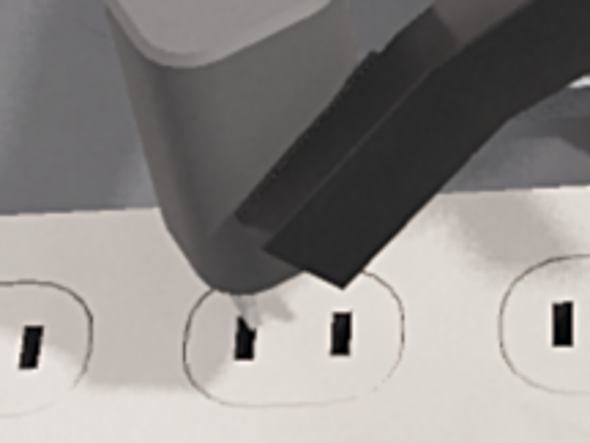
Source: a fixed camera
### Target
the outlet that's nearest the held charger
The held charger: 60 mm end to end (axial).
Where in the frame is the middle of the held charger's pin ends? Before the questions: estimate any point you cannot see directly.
x=290, y=289
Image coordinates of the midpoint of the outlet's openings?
x=293, y=336
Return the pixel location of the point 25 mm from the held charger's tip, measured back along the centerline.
x=262, y=166
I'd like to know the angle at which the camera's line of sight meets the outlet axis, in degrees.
40
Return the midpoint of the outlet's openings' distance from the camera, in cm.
35.5 cm
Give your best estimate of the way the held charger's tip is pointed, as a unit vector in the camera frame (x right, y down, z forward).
[0.13, 0.61, 0.78]
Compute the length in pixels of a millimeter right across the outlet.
7.6
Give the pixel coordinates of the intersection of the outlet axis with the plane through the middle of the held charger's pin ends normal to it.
x=279, y=268
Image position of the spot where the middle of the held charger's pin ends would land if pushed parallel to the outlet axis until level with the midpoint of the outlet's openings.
x=304, y=357
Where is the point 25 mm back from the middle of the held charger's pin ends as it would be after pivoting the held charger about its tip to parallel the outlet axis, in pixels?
x=262, y=155
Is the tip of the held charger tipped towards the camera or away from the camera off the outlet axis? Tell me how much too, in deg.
4 degrees away
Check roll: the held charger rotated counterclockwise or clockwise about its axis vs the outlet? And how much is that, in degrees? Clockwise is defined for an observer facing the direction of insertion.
30 degrees counterclockwise
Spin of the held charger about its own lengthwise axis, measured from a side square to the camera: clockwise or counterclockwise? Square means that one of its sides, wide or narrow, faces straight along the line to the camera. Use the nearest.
counterclockwise
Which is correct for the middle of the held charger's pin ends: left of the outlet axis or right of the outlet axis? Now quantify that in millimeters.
1 mm right
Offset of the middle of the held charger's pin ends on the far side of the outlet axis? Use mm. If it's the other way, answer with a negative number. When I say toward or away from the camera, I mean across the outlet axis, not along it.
-4
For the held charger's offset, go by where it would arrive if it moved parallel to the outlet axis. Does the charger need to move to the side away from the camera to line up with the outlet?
Yes
